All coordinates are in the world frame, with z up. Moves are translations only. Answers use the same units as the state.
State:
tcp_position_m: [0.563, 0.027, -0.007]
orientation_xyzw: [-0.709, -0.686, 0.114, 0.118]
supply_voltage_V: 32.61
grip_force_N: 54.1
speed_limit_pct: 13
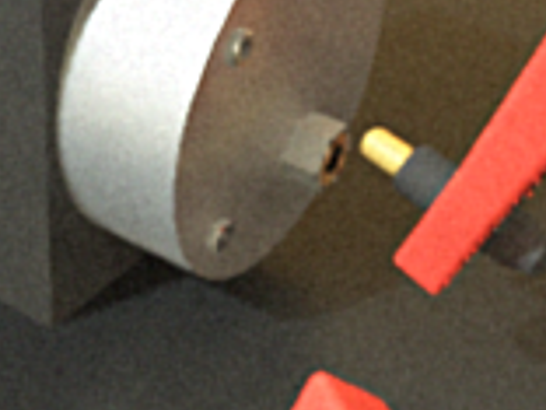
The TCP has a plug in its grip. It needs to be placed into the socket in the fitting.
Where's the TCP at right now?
[0.563, 0.027, -0.007]
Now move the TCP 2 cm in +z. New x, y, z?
[0.563, 0.027, 0.013]
